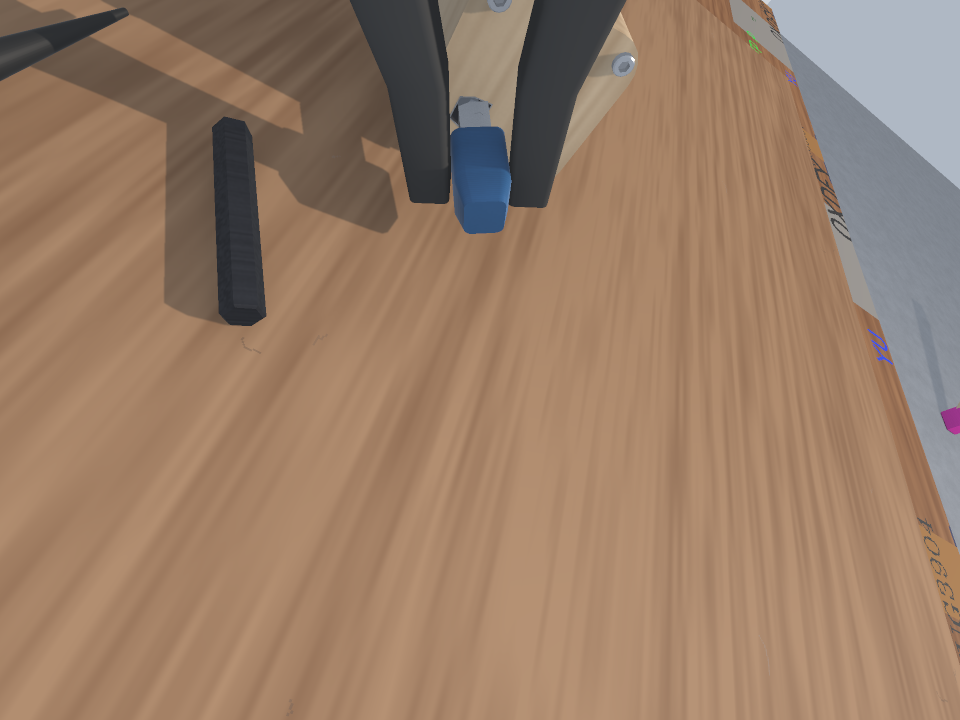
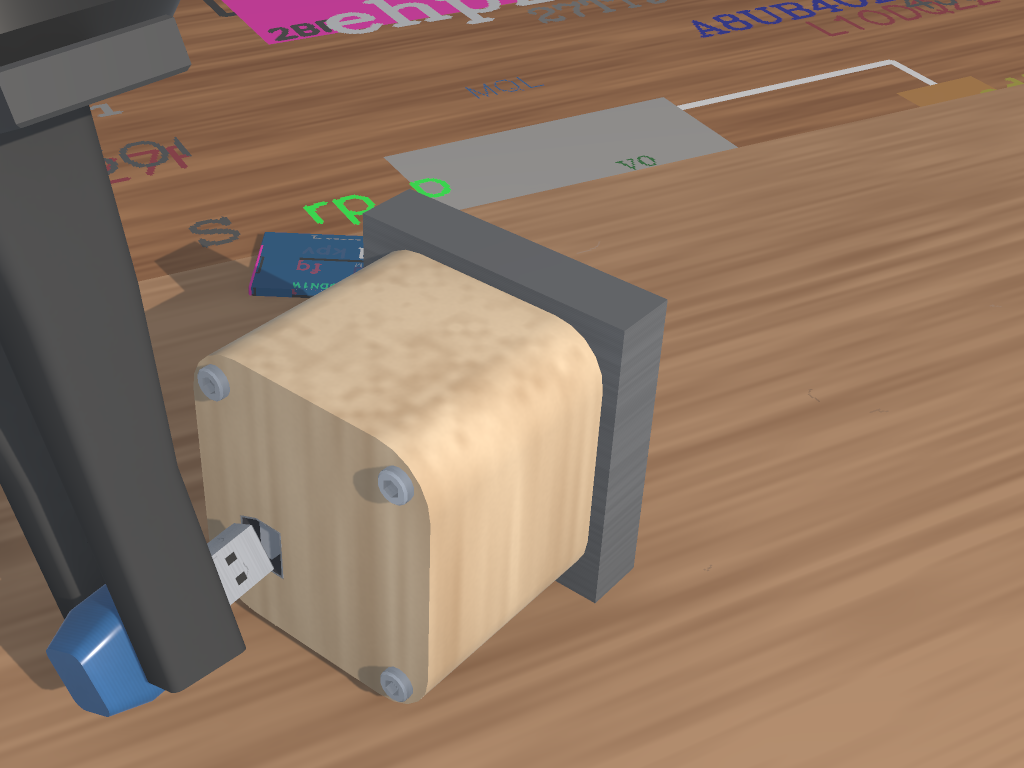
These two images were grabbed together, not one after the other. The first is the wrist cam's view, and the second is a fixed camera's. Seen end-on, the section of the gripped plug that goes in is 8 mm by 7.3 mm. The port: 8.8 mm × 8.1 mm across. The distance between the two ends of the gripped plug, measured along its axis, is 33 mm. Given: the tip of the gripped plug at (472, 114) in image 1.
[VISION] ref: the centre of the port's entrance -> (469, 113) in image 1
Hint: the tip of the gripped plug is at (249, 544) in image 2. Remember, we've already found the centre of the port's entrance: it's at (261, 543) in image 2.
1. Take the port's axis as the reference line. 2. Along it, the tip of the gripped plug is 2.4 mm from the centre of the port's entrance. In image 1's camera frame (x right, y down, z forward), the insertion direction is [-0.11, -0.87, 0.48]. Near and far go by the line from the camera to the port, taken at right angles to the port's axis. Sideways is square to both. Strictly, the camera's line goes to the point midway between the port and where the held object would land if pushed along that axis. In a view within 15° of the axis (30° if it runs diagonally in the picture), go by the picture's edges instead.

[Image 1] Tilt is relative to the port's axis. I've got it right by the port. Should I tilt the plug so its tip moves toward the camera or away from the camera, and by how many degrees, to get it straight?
Tip away from the camera, 4°
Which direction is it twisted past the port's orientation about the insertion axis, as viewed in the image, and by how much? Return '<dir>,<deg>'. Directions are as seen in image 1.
counterclockwise,27
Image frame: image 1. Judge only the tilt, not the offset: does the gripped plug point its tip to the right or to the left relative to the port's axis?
Right
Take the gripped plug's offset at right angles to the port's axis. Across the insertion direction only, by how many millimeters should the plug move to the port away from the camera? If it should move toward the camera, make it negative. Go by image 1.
+1.2 mm
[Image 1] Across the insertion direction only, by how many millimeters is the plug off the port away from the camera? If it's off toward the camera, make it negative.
-1.2 mm
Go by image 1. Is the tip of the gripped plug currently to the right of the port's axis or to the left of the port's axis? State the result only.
Right
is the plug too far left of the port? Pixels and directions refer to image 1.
no
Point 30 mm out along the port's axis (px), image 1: (482, 197)
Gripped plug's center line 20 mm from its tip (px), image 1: (479, 174)
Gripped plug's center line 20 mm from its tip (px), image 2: (148, 625)
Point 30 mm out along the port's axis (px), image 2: (104, 653)
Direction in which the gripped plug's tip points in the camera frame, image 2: [0.60, -0.51, 0.62]
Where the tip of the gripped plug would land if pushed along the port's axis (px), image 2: (260, 536)
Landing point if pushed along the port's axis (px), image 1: (471, 108)
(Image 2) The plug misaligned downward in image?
No
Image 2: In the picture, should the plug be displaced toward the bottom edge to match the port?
Yes
